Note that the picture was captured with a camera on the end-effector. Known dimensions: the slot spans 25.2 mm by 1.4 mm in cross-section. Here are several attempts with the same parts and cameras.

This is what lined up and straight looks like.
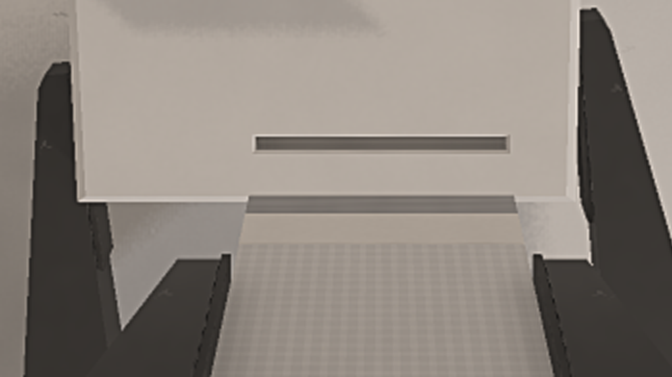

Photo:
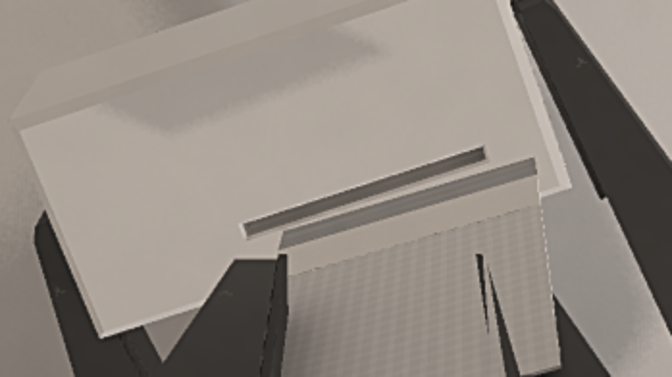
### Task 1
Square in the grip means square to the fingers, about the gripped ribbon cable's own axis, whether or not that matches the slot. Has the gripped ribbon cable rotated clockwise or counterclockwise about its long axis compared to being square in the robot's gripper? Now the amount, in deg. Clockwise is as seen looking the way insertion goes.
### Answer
counterclockwise, 19°

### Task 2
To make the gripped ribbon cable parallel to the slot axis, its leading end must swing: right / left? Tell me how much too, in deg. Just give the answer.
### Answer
left, 3°

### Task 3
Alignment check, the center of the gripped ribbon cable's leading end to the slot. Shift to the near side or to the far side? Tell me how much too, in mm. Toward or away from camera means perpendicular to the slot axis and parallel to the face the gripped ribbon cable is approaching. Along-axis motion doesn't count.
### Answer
far side, 4.3 mm

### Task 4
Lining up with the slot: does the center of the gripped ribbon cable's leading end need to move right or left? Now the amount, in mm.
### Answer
left, 4.2 mm

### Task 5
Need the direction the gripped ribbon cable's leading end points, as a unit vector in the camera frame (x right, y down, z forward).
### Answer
[0.07, -0.21, 0.97]

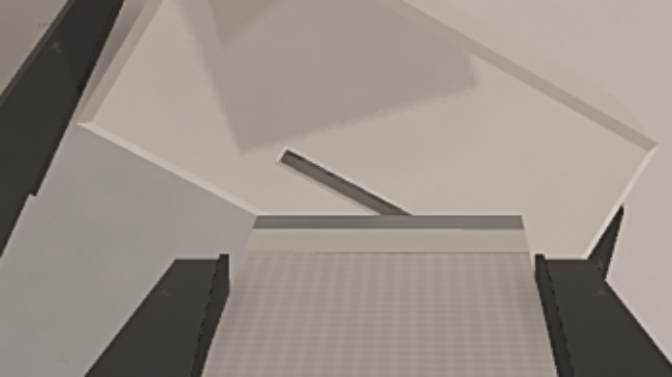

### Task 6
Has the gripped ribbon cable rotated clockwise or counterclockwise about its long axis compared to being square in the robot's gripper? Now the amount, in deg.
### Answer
0°

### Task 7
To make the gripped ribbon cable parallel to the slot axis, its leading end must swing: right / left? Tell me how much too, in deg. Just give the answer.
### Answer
left, 7°

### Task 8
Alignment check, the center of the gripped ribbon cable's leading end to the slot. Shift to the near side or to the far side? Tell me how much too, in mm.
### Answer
far side, 2.8 mm

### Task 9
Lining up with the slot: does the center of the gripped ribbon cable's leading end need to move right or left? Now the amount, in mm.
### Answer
right, 0.7 mm

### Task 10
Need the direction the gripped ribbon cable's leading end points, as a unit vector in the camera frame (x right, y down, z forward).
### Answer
[0.04, -0.09, 1.00]

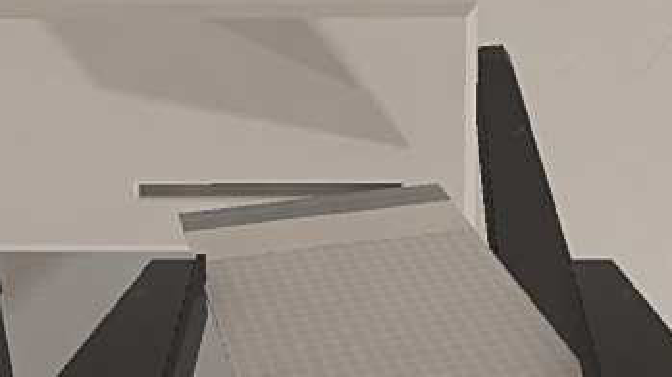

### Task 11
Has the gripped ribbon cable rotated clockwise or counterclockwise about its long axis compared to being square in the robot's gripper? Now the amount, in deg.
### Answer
0°

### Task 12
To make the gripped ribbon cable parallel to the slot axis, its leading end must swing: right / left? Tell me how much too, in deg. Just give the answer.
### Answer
right, 15°

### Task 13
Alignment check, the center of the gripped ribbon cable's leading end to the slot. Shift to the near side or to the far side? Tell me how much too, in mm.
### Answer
far side, 2.5 mm

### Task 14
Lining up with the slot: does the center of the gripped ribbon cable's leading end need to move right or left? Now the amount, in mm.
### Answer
left, 3.9 mm

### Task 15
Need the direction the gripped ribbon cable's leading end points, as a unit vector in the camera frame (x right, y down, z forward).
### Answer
[-0.25, -0.20, 0.95]

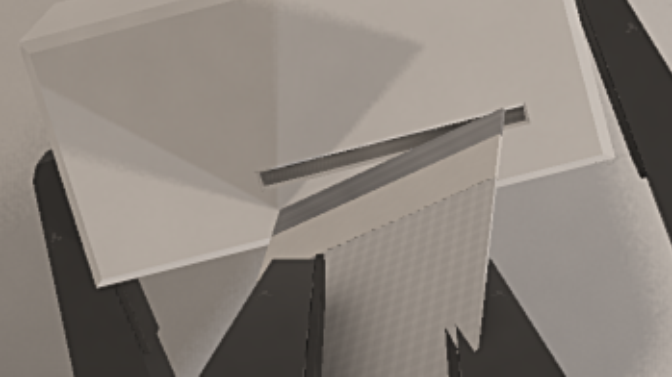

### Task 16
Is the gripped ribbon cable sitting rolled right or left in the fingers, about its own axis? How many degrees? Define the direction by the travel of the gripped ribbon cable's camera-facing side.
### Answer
left, 33°

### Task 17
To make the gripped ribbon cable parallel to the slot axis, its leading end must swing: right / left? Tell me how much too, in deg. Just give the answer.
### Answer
left, 7°

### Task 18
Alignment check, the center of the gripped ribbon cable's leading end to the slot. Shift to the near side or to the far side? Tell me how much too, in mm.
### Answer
near side, 0.2 mm

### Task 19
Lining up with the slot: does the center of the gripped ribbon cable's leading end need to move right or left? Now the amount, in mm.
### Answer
right, 0.3 mm

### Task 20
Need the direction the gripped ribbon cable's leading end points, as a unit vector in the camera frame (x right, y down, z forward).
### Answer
[0.15, -0.43, 0.89]

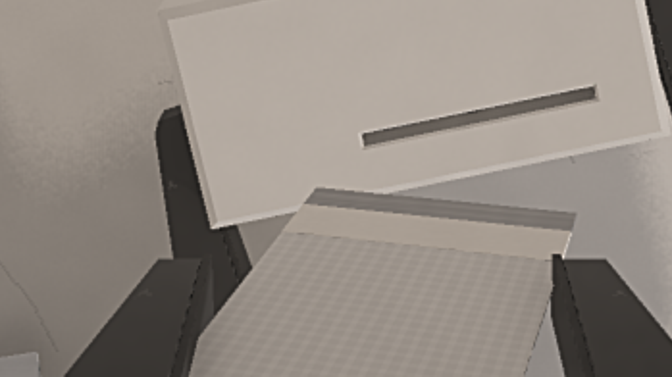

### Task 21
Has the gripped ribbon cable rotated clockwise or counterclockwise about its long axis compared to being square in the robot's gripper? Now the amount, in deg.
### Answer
0°

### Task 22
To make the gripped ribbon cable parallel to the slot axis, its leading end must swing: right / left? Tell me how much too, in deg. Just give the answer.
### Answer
left, 14°

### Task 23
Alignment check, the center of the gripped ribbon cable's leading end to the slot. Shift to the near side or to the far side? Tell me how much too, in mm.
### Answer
0.0 mm

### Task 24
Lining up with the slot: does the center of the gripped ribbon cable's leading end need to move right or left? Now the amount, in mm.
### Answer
right, 4.5 mm

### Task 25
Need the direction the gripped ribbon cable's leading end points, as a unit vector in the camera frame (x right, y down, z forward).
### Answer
[0.27, -0.19, 0.94]

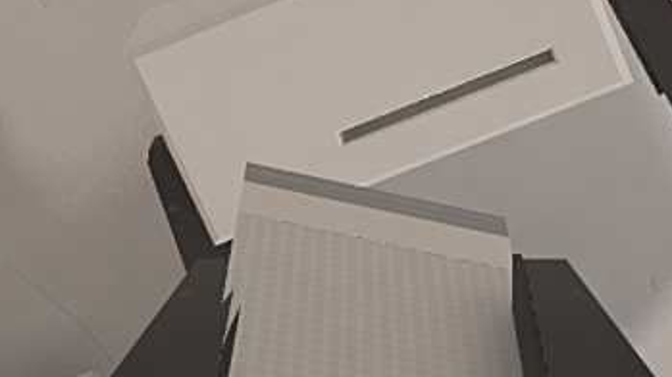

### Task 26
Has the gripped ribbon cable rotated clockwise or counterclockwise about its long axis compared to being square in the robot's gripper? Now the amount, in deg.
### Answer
clockwise, 14°

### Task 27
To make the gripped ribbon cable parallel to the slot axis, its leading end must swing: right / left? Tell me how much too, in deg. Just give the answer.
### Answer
right, 1°

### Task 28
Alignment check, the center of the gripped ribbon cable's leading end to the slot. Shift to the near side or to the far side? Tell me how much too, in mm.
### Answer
far side, 1.7 mm

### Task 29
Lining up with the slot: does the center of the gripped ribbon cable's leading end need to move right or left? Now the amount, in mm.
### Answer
right, 7.6 mm

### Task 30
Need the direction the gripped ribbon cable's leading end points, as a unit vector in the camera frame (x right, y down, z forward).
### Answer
[0.00, -0.24, 0.97]

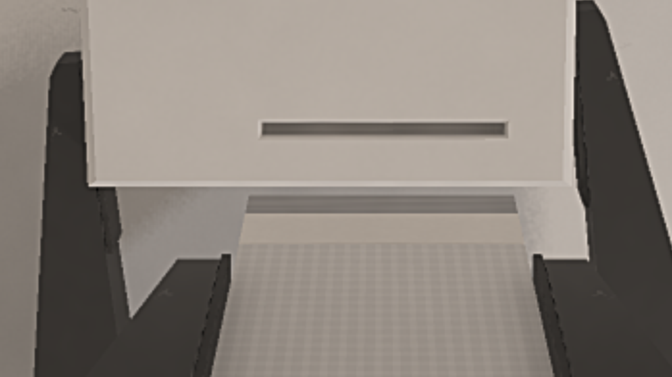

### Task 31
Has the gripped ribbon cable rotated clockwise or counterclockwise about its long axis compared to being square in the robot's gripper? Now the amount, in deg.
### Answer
0°

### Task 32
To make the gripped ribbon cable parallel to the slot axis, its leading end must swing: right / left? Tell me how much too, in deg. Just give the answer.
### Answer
0°

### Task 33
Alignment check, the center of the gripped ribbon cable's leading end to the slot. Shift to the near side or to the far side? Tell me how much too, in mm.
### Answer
far side, 0.1 mm

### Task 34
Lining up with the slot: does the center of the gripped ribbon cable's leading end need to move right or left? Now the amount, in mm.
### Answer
right, 0.2 mm

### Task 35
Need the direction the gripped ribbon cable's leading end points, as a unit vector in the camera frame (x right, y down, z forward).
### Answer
[0.02, -0.21, 0.98]
